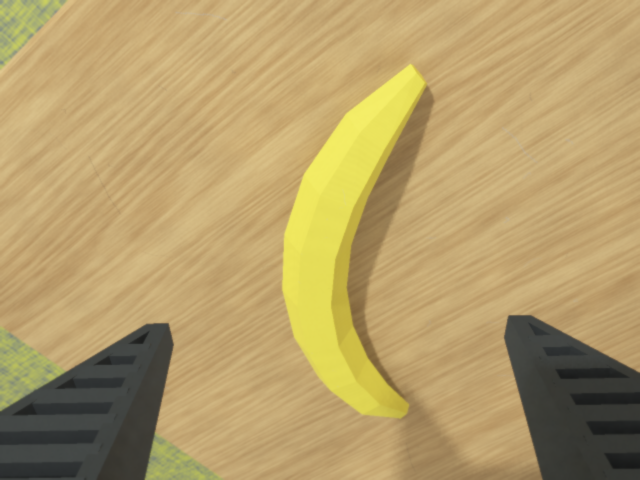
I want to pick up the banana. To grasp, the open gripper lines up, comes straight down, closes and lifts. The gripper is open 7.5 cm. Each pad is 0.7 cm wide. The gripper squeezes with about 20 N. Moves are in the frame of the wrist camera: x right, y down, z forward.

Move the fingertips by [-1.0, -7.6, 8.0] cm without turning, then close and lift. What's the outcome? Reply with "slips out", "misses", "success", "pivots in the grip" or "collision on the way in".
collision on the way in

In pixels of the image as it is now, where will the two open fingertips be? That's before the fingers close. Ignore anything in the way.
[199, 89] and [407, 82]
